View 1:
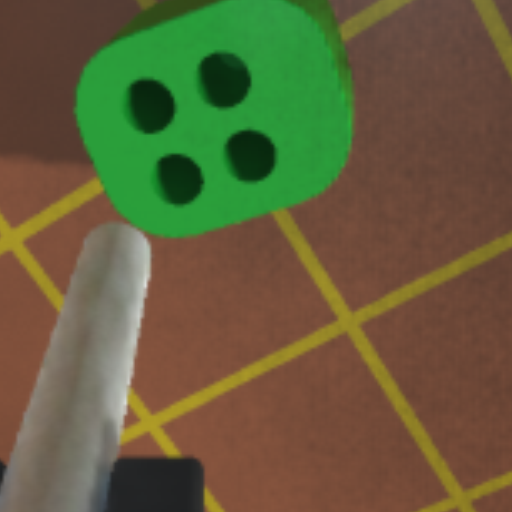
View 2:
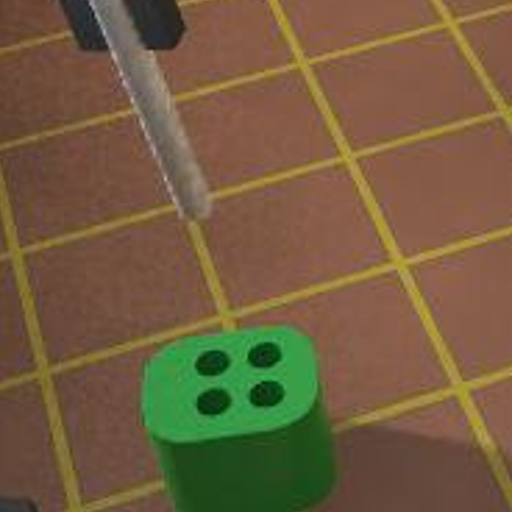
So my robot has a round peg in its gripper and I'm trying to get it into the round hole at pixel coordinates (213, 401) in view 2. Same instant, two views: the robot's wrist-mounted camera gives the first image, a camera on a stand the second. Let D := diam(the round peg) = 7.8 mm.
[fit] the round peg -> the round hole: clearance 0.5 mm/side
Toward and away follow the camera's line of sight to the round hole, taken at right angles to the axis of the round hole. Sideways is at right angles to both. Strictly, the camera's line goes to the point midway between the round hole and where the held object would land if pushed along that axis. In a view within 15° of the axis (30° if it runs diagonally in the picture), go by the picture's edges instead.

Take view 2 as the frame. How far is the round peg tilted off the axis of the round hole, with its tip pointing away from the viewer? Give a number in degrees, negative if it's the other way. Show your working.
If it were straight, the round peg would be seen about 49° from end-on
It's seen about 52° from end-on
Its back end leans 52 - 49 = 3° away from the viewer, so its tip points toward the viewer
So: -3

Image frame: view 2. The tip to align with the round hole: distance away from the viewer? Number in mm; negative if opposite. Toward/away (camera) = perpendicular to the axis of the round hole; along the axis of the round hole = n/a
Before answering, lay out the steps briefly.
View 2: tip at [197, 212], round hole at [213, 401]
View 1: tip at [117, 252], round hole at [222, 80]
Let g be the gap along the axis, d the offset away from view 2's camera, and s the offset to the right in view 2
s ≈ 7.9 mm
In view 2 it looks 40.7 mm out along the axis: 0.68 g + 0.73 d - 0.01 s = 40.7
In view 1 it looks -1.9 mm across the axis (right is positive): 0.84 d - 0.54 s = -1.9
Solving: g = 56.9 mm, d = 2.8 mm
So: -2.8

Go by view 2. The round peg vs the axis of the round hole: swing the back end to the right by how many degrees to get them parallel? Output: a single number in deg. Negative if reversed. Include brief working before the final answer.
Tip at [197, 212]
50 mm back along its center line: [121, 24]
If it were straight, that would be at [148, 24]
The difference has a component of 26.0 px to the left
At about 5.17 px/mm, that's 26.0 / 5.17 = 5.0 mm
Its back end leans asin(5.0 / 50) = 6° that way, so its tip points to the right
So: 6

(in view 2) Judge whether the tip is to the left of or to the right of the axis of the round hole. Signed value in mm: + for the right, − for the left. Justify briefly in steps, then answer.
Tip at [197, 212], round hole at [213, 401]
Gap along the axis ≈ 56.9 mm
Pushed straight in, it lands at [243, 384]
Its miss has a component of 33.2 px to the right
Scale that way ≈ 4.2 px/mm
Offset = 33.2 / 4.2 = 7.9 mm
So: 7.9
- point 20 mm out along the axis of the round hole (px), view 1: [206, 113]
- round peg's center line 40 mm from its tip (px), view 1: [69, 440]
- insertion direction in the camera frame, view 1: [0.11, -0.49, 0.87]
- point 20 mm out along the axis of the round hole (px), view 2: [197, 345]
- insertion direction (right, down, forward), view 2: [0.07, 0.70, 0.71]
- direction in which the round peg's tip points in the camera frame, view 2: [0.18, 0.70, 0.69]
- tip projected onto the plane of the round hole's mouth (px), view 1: [189, 120]

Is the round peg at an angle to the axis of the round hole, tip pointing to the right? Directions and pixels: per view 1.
no
